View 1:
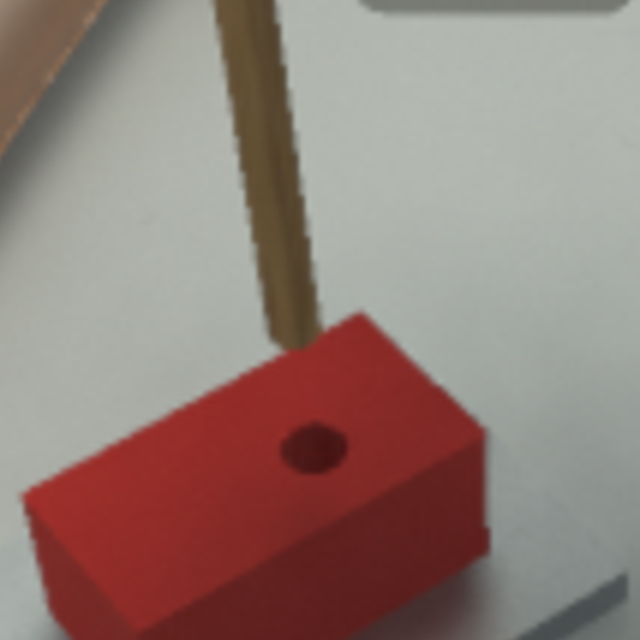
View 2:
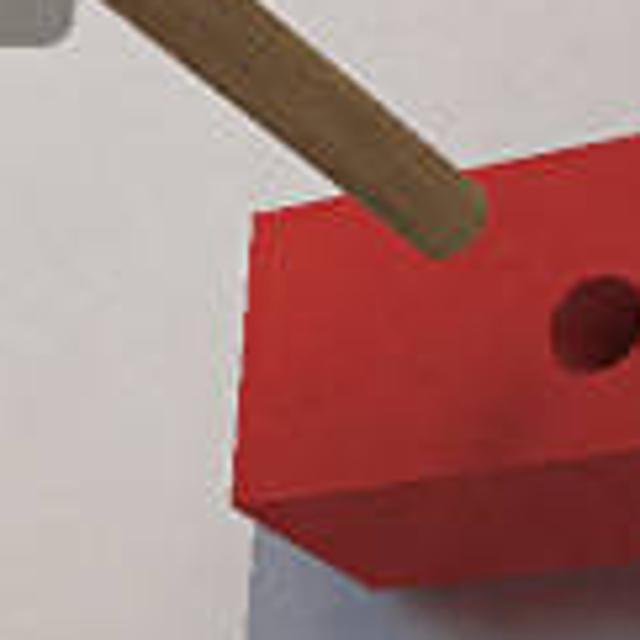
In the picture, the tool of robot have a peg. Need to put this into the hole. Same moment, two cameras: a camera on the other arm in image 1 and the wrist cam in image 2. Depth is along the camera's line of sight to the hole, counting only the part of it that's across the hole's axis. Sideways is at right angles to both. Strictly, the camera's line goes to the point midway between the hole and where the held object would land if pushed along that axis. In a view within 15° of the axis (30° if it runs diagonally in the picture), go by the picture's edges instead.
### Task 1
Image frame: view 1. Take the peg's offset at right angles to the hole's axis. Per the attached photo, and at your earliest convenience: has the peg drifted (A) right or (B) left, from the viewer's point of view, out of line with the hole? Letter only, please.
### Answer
B
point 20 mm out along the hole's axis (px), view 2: [433, 189]
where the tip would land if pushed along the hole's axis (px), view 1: [306, 452]
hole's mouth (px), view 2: [595, 322]
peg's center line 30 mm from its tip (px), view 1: [254, 67]
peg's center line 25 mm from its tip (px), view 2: [198, 16]
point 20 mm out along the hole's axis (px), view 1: [299, 297]
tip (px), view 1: [294, 332]
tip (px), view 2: [451, 220]
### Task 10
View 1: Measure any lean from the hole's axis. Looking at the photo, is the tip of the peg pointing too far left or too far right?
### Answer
It's pointing too far right.
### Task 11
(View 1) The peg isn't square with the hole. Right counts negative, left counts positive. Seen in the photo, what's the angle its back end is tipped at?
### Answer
2°
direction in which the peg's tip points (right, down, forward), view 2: [0.63, 0.29, 0.72]
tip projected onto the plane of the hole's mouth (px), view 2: [582, 326]
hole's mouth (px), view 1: [313, 447]
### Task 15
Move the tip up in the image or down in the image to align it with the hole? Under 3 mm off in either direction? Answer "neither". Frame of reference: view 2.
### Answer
neither
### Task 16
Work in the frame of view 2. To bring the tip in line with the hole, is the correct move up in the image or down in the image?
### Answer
up
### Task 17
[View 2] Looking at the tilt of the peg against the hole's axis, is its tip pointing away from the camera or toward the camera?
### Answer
toward
